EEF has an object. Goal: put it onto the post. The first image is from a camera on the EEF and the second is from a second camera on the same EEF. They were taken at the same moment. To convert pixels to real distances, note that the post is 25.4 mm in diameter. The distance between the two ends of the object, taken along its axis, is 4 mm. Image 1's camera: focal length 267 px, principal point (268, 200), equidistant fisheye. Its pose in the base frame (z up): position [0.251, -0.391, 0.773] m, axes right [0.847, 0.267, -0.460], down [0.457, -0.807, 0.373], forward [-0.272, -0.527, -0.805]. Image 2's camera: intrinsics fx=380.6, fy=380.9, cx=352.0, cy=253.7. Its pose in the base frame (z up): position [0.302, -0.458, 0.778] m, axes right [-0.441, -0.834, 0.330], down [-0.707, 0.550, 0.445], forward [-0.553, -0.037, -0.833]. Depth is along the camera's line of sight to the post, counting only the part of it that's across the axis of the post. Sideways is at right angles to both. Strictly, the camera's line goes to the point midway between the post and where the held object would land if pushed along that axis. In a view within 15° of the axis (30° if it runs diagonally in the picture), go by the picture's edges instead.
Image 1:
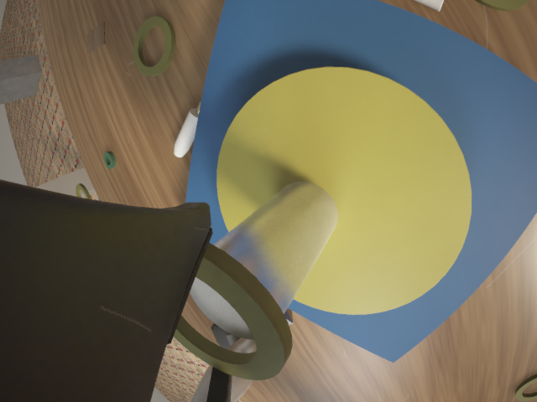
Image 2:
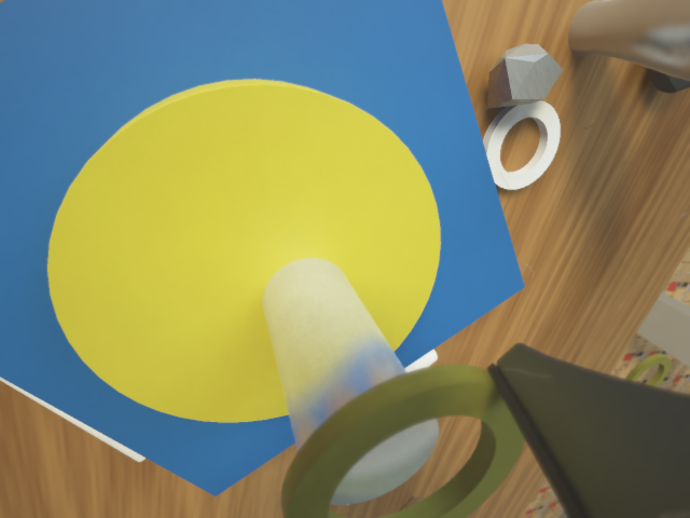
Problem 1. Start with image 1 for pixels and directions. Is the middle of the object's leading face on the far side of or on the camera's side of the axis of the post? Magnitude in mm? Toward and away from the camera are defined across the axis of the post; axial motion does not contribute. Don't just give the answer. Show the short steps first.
Image 1: leading end at (210, 310), post at (226, 302)
Image 2: leading end at (405, 461), post at (375, 457)
Let g be the gap along the axis, d the offset away from image 1's camera, and s the offset to the right in image 1
s ≈ -1.6 mm
In image 1 it looks 4.3 mm out along the axis: 0.85 g + 0.53 d + 0.01 s = 4.3
In image 2 it looks 4.6 mm across the axis (right is positive): 1.0 d + 0.05 s = 4.6
Solving: g = 2.2 mm, d = 4.7 mm
Final answer: far side, 4.7 mm
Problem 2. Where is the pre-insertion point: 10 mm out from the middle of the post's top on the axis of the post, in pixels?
(200, 330)
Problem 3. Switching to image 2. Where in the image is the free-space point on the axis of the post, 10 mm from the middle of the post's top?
(399, 514)
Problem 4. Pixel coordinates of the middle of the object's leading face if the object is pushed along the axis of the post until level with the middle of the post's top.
(400, 450)
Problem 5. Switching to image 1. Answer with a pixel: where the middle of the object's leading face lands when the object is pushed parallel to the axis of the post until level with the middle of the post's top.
(215, 305)
